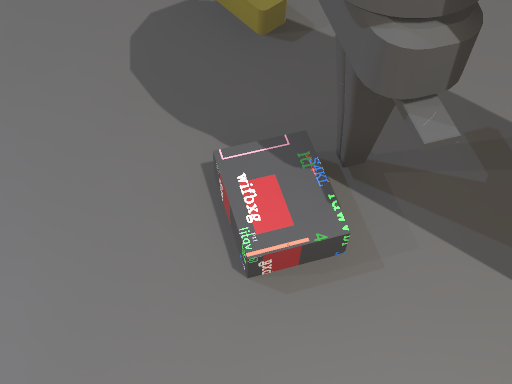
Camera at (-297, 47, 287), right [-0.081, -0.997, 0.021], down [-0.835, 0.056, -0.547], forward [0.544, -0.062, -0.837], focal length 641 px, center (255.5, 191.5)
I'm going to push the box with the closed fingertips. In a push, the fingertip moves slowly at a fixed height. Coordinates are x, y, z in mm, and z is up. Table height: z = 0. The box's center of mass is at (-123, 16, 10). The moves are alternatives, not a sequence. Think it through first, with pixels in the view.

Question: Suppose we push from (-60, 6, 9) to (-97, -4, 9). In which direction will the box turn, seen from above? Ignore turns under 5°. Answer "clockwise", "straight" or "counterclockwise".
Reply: Center of mass: (277, 201)
Path: (284, 107) to (309, 158)
Looking along the push, its line passes 26 mm left of the center of mass.
Pushing on the left turns it clockwise.
Answer: clockwise

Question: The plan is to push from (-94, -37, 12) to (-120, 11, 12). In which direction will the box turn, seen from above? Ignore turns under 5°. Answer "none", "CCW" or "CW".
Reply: Center of mass: (277, 201)
Path: (370, 148) to (286, 194)
The line of the push goes through the center of mass.
That leaves almost no lever to turn it.
Answer: none

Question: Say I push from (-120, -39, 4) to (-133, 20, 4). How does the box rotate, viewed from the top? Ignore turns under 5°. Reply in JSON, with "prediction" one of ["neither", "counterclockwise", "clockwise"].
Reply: Center of mass: (277, 201)
Path: (379, 197) to (270, 224)
Looking along the push, its line passes 9 mm left of the center of mass.
Pushing on the left turns it clockwise.
Answer: {"prediction": "clockwise"}

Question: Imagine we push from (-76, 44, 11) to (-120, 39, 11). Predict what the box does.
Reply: Center of mass: (277, 201)
Path: (218, 131) to (231, 197)
Looking along the push, its line passes 23 mm right of the center of mass.
Pushing on the right turns it counterclockwise.
Answer: It slides, and turns counterclockwise by about 25° (seen from above).

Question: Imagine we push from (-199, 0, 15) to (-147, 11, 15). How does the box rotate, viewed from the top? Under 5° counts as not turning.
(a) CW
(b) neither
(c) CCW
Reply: Center of mass: (277, 201)
Path: (331, 338) to (293, 236)
The line of the push goes through the center of mass.
That leaves almost no lever to turn it.
Answer: b

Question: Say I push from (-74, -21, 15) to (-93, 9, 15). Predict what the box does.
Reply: Center of mass: (277, 201)
Path: (335, 118) to (285, 147)
Looking along the push, its line passes 22 mm right of the center of mass.
Pushing on the right turns it counterclockwise.
Answer: It slides, and turns counterclockwise by about 20° (seen from above).
